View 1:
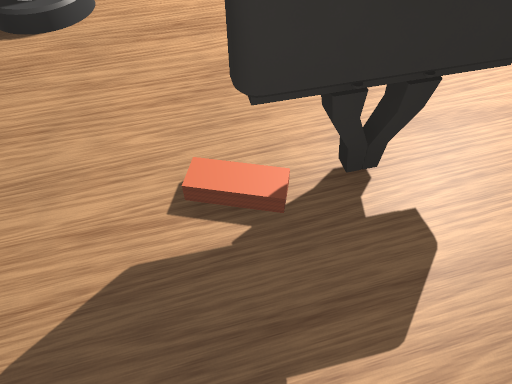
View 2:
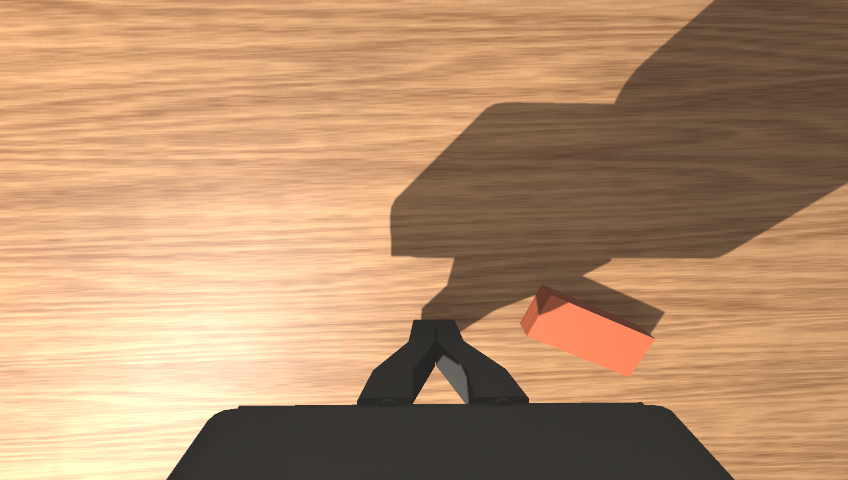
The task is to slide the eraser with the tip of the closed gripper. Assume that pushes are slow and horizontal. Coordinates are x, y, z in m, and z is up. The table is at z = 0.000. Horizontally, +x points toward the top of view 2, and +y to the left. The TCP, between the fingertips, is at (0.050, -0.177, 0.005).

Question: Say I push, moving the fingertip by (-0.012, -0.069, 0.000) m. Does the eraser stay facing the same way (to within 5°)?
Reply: Yes
